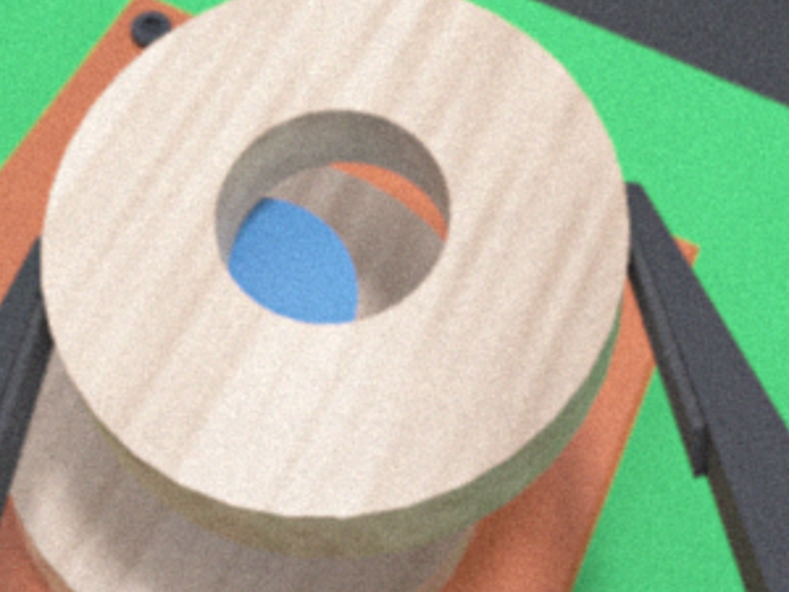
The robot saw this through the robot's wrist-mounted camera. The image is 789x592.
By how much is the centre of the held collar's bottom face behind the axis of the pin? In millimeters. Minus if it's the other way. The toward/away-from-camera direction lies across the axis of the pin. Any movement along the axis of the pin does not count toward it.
0.9

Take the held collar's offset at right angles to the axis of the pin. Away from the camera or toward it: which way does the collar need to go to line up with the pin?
toward

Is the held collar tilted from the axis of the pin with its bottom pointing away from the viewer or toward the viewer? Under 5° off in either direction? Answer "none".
none

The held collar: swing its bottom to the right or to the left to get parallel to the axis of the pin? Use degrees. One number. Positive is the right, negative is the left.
-7.3

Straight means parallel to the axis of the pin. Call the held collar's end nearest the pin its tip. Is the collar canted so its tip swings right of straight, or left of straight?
Right

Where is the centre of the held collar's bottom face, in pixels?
(340, 263)

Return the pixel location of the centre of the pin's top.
(253, 290)

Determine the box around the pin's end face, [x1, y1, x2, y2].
[148, 197, 357, 393]

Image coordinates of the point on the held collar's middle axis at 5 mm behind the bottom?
(336, 235)

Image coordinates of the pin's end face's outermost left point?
(148, 285)

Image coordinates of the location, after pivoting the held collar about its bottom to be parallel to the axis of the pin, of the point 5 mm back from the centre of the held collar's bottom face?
(343, 235)

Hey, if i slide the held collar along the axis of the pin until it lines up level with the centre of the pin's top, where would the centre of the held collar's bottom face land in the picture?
(338, 284)
